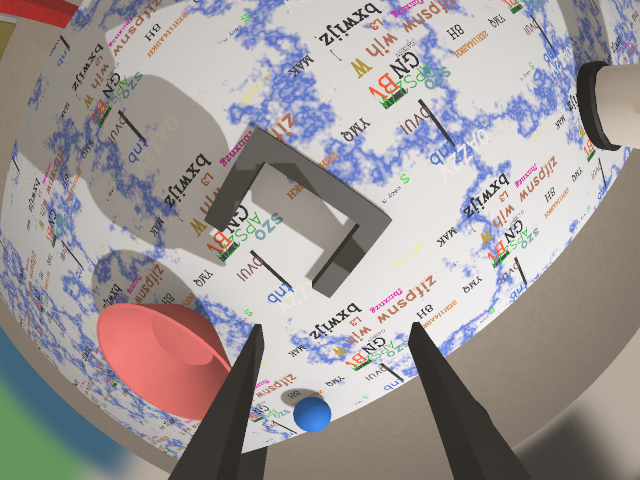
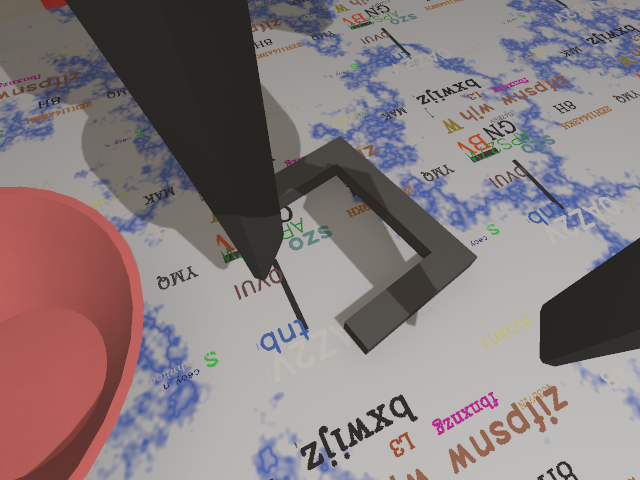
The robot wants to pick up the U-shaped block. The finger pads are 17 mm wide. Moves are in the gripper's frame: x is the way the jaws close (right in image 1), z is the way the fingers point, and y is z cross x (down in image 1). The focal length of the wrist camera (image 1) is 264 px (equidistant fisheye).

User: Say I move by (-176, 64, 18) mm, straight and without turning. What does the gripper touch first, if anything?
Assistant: The bowl

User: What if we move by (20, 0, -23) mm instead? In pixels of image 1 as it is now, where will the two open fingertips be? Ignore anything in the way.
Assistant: (296, 366) and (456, 355)

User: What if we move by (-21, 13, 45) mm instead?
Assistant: (248, 307) and (360, 308)

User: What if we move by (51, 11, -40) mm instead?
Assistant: (365, 407) and (509, 381)

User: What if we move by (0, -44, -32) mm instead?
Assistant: (234, 297) and (452, 295)

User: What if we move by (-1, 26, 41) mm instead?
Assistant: (275, 325) and (387, 324)

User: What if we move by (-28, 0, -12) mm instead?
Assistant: (208, 345) and (364, 351)

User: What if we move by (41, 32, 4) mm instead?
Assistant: (335, 369) and (454, 358)

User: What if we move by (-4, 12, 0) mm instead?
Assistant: (258, 349) and (399, 348)
